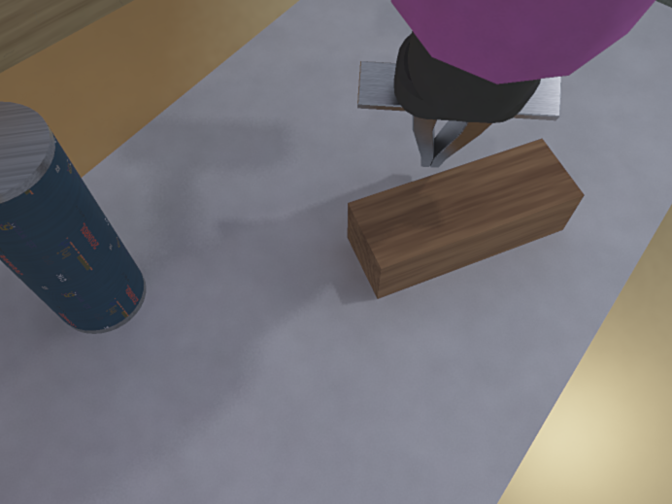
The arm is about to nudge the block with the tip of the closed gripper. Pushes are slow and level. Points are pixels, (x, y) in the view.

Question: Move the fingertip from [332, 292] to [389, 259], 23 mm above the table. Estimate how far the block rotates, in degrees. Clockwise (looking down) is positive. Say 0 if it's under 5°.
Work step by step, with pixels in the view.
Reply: In the view, it goes mostly right.
The center of mass is at [461, 217].
The push's line passes through the center of mass.
Pushing right, through the center of mass, slides it with almost no turn.
Answer: 0
